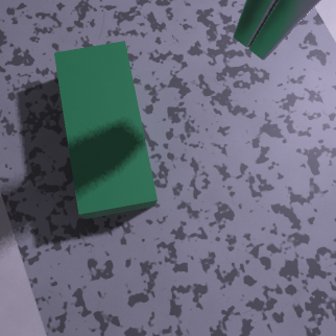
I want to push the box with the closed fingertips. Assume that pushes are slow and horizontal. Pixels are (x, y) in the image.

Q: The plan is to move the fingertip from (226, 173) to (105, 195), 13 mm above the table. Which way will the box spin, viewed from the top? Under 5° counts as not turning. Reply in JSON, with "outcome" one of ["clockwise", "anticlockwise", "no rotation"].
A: {"outcome": "clockwise"}
